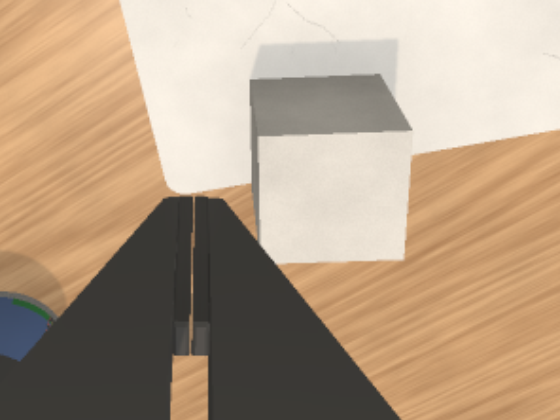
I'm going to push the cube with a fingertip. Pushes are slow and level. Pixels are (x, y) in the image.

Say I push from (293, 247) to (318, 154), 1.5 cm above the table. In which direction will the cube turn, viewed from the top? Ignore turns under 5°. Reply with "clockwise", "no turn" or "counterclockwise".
no turn
